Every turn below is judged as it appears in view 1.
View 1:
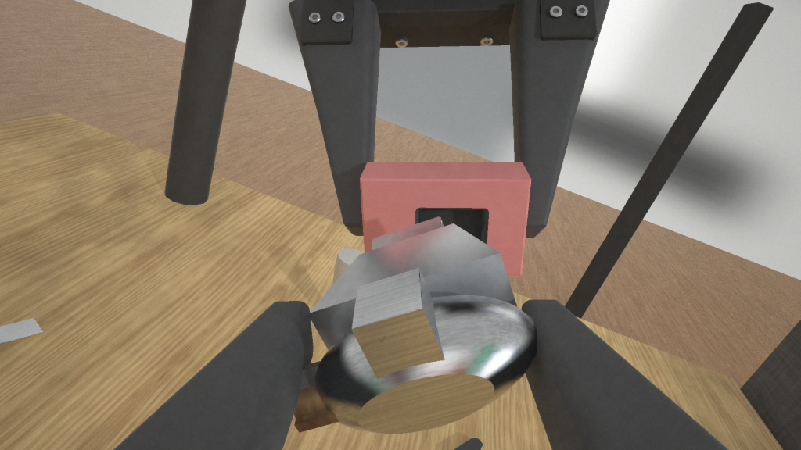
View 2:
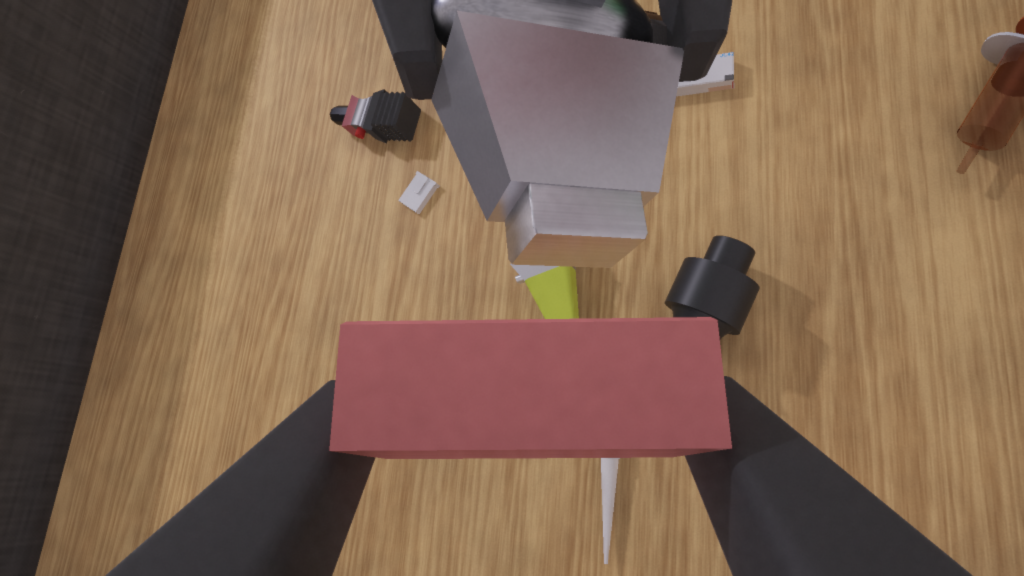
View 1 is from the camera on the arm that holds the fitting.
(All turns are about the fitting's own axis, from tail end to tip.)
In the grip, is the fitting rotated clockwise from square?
no
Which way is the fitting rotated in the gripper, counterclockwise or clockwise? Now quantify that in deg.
counterclockwise, 19 deg
